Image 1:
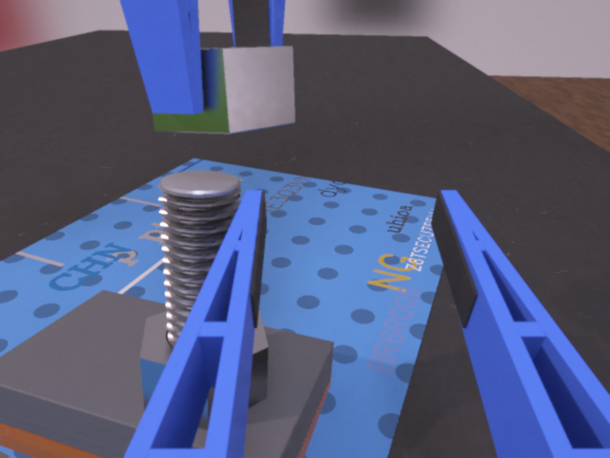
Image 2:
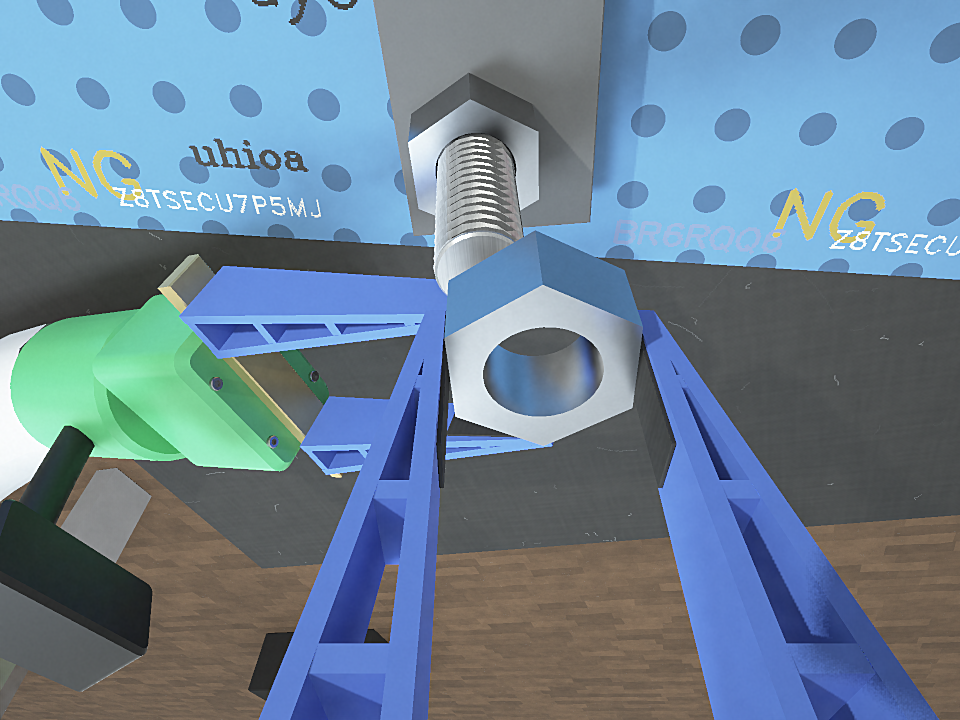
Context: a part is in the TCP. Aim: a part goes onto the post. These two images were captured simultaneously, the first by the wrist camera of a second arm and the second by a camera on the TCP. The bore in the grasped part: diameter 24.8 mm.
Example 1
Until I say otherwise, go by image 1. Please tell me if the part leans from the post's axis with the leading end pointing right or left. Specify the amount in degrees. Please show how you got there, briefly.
Leading end at [224, 121]
20 mm back along its center line: [218, 49]
If it were straight, that would be at [223, 49]
The difference has a component of 5.4 px left
At about 3.6 px/mm, that's 5.4 / 3.6 = 1.5 mm
Its tail end leans asin(1.5 / 20) = 4° that way, so its leading end points right
Final answer: right, 4 degrees
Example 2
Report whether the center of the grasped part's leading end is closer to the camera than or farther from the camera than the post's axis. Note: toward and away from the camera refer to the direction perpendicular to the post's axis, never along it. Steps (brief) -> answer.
Image 1: leading end at [224, 121], post at [200, 179]
Image 2: leading end at [536, 315], post at [481, 273]
Let g be the gap along the axis, d the offset away from image 1's camera, and s the offset to the right in image 1
s ≈ 7.3 mm
In image 1 it looks 17.2 mm out along the axis: 0.96 g + 0.27 d - 0.01 s = 17.2
In image 2 it looks 12.1 mm across the axis (right is positive): 0.87 d + 0.49 s = 12.1
Solving: g = 15.2 mm, d = 9.8 mm
Final answer: farther
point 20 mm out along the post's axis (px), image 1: [198, 108]
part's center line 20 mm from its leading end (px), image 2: [543, 373]
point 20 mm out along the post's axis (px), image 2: [484, 327]
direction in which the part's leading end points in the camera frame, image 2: [0.00, -0.66, 0.76]
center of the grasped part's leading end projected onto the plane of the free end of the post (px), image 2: [530, 275]
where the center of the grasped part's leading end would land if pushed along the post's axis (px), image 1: [225, 171]
